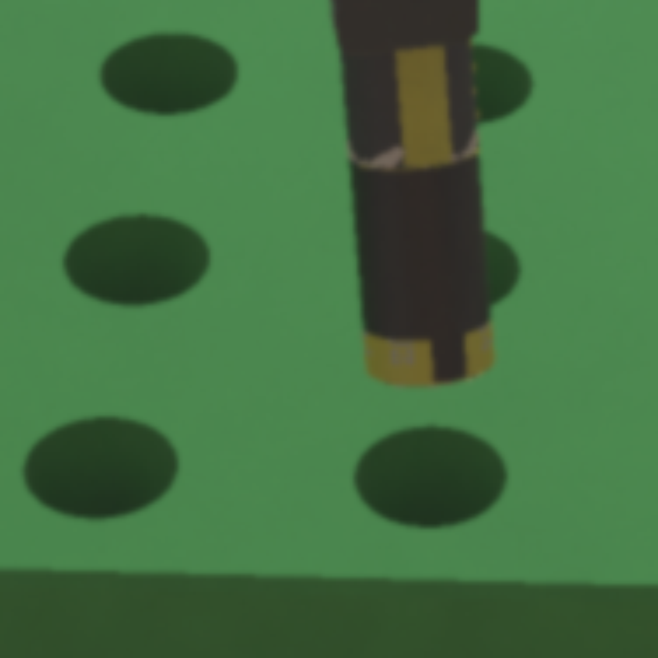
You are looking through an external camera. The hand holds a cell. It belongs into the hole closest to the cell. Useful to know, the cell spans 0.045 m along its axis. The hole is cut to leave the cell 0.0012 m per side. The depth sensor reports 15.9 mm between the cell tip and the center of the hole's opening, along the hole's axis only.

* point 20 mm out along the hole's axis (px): [429, 294]
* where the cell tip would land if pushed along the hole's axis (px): [431, 512]
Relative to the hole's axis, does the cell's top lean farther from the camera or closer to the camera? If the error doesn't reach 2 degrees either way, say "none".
farther
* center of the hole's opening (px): [430, 476]
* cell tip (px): [430, 368]
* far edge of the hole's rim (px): [430, 425]
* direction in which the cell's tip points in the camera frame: [0.04, 0.96, 0.28]
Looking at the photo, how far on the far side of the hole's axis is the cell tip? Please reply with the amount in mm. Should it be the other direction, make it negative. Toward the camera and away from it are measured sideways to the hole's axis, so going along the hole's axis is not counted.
-4.5
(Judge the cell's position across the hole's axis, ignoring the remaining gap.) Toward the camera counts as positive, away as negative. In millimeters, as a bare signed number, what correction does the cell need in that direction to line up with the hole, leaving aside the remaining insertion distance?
-4.5
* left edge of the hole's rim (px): [353, 477]
